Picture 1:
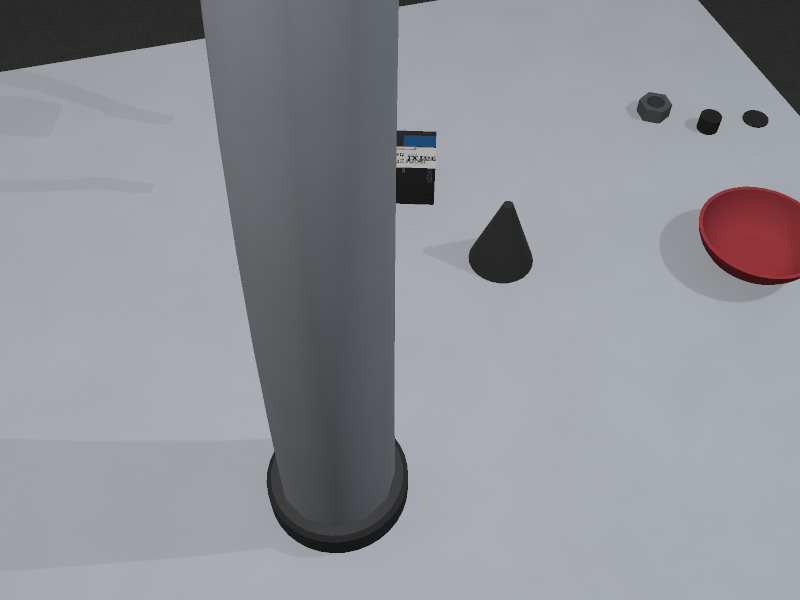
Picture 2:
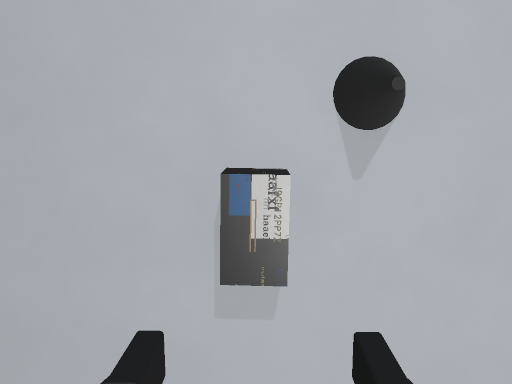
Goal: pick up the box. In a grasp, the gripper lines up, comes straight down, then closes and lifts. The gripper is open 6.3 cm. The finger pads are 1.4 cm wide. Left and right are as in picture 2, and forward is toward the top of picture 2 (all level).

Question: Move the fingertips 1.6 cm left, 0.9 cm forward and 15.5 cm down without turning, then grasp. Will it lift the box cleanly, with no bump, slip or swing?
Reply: No.

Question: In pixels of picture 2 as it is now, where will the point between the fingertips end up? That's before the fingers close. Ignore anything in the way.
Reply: (238, 223)

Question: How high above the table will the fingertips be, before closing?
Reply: 1.0 cm
